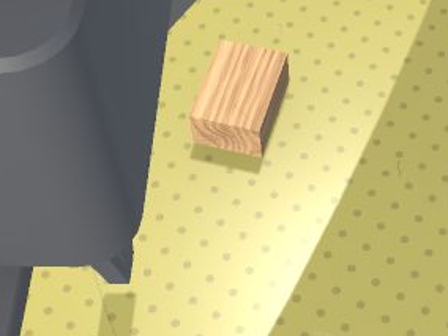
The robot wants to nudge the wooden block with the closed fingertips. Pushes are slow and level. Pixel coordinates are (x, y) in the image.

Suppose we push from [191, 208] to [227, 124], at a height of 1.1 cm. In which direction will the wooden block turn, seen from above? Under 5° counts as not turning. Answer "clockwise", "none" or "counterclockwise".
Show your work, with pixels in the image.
In the image, it goes mostly up.
The center of mass is at [240, 97].
The push's line passes through the center of mass.
Pushing up, through the center of mass, slides it with almost no turn.
Answer: none
